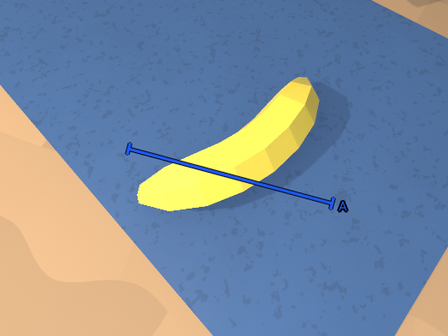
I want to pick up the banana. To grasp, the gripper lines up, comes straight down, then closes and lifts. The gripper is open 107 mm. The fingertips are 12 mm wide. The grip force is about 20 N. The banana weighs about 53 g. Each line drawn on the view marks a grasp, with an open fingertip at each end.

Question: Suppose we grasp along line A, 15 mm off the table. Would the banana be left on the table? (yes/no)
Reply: yes
